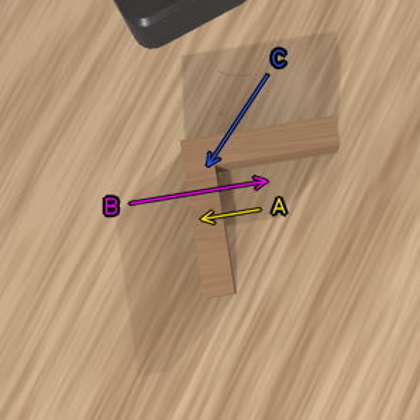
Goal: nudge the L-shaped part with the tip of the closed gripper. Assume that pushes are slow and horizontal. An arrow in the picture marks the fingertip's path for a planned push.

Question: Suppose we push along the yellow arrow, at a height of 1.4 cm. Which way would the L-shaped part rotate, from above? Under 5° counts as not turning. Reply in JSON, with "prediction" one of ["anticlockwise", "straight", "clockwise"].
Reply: {"prediction": "clockwise"}

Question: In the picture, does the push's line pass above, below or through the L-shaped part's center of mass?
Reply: Below it

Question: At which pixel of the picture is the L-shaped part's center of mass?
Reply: (238, 184)

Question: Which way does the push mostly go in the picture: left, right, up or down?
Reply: left

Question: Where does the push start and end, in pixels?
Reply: From (259, 209) to (201, 219)
